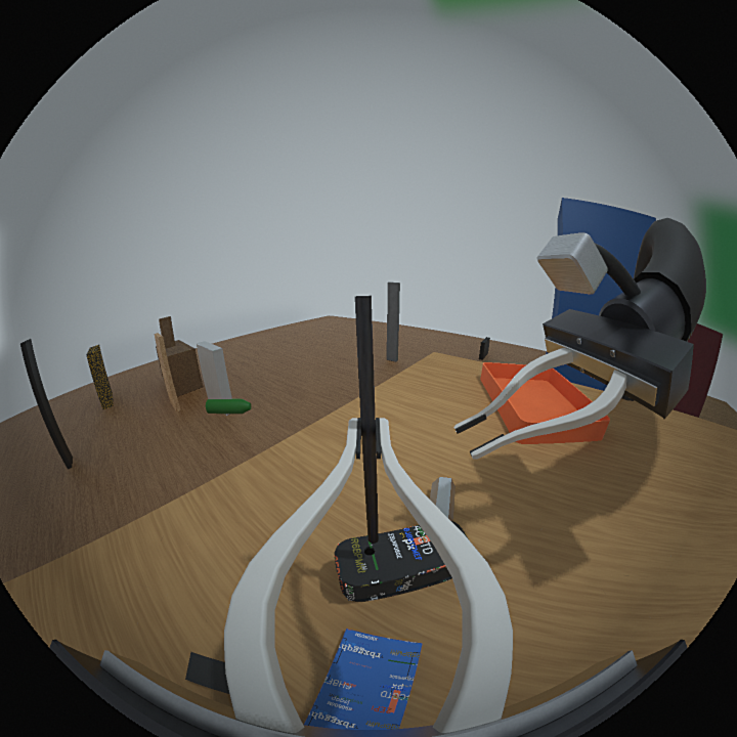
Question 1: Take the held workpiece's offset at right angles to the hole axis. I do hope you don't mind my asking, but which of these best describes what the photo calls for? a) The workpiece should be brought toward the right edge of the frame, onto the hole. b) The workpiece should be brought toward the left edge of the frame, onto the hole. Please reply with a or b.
b
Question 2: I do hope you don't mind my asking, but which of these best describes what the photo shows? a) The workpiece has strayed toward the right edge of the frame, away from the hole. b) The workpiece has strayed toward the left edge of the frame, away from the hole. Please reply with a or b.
a
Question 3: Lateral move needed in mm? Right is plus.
-2 mm
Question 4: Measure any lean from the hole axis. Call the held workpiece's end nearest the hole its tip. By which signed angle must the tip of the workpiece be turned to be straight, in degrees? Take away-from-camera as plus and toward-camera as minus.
+4.6°
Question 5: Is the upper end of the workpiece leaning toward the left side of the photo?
Yes
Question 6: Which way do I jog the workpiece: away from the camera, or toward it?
away
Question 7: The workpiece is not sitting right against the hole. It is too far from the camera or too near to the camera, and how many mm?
Too near to the camera, by 2 mm.
